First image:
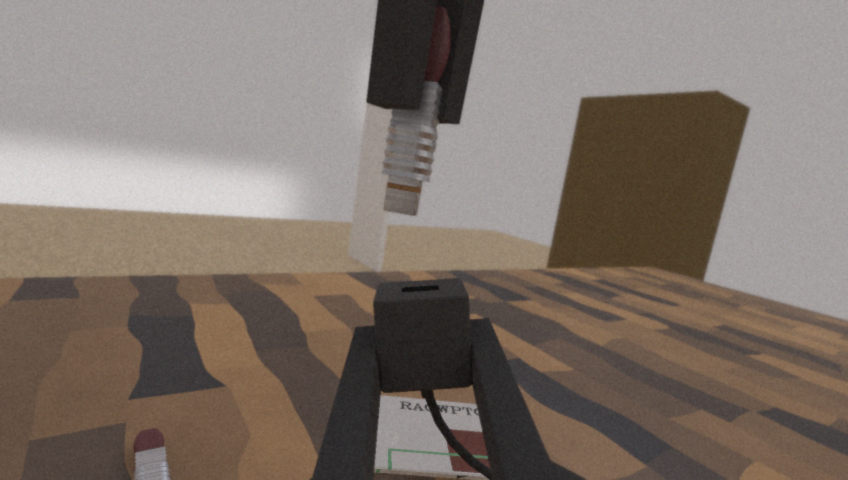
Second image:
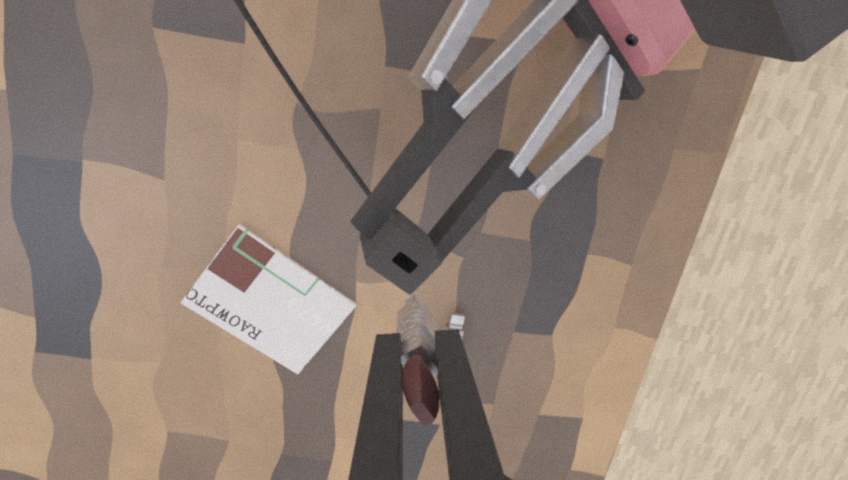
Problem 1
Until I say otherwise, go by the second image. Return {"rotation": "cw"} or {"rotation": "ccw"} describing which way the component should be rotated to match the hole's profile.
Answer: {"rotation": "ccw"}
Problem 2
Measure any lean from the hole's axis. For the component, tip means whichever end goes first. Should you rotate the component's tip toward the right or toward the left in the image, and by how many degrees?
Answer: Toward the left, 8°
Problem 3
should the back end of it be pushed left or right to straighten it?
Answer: right
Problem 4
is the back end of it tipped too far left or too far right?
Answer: left
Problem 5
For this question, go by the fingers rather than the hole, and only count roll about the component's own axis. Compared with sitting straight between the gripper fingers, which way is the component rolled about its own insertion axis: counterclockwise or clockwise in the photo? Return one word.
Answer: counterclockwise
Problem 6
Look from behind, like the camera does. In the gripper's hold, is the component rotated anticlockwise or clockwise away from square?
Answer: It's rotated anticlockwise by 29 degrees.
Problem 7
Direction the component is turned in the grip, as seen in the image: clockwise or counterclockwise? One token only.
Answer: counterclockwise
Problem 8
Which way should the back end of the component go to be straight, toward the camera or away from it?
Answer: Away from the camera, by 11°.
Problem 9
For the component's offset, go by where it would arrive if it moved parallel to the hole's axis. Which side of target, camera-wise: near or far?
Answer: Far.
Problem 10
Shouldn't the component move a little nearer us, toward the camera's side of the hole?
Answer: Yes
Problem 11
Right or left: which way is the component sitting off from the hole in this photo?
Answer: left
